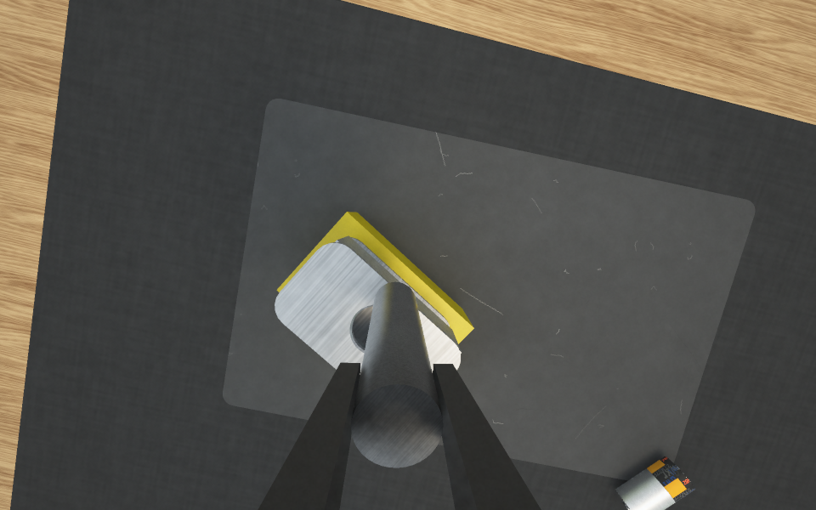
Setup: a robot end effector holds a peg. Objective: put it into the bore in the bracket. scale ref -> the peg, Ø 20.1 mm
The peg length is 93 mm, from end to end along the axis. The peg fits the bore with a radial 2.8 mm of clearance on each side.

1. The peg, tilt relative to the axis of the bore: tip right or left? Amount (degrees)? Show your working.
Tip at [395, 302]
50 mm back along its center line: [395, 345]
If it were straight, that would be at [390, 339]
The difference has a component of 6.3 px right
At about 2.95 px/mm, that's 6.3 / 2.95 = 2.1 mm
Its back end leans asin(2.1 / 50) = 2° that way, so its tip points left
Answer: 2° left
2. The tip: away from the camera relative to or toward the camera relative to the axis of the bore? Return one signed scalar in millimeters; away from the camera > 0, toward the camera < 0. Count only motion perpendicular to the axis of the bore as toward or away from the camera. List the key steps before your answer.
Tip at [395, 302], bore at [376, 330]
Gap along the axis ≈ 11.7 mm
Pushed straight in, it lands at [395, 296]
Its miss has a component of 37.2 px toward the camera
Scale that way ≈ 1.88 px/mm
Offset = 37.2 / 1.88 = 19.8 mm
Answer: -19.8
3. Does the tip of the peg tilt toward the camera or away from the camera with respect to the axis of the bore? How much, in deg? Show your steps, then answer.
If it were straight, the peg would be seen about 14° from end-on
It's seen about 17° from end-on
Its back end leans 17 - 14 = 3° away from the camera, so its tip points toward the camera
Answer: 3° toward
